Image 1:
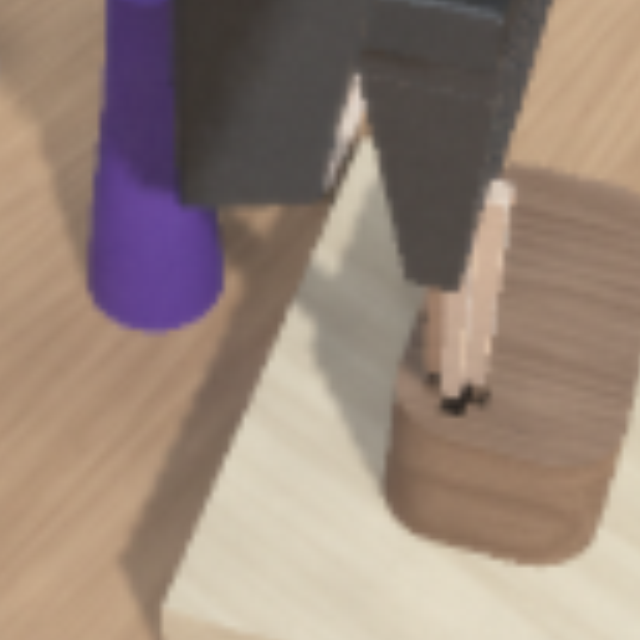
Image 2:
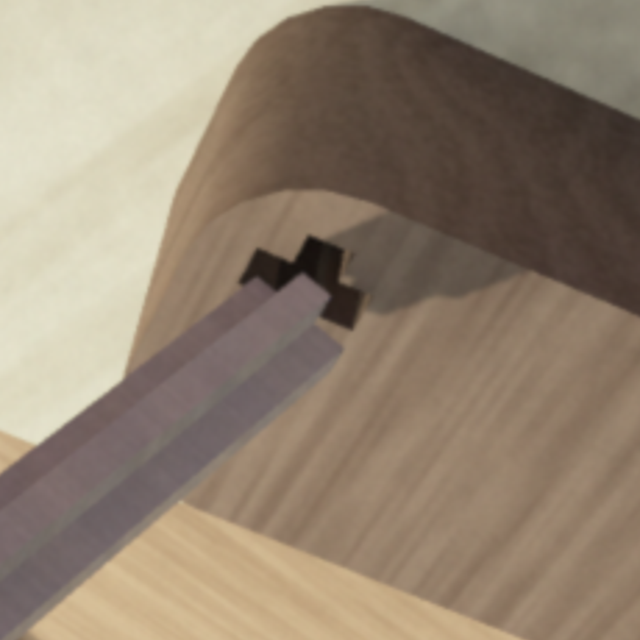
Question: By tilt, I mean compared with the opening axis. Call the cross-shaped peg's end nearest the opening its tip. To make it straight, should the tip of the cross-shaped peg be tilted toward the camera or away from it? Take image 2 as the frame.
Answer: The tip should be tilted 5° toward the camera.

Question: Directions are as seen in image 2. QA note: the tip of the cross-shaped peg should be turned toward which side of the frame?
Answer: Left

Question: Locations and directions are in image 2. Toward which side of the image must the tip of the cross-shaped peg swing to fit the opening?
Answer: Left

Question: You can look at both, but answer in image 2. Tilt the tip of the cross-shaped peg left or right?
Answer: Left

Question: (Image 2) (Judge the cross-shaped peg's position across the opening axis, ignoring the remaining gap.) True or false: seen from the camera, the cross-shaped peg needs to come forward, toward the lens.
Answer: False
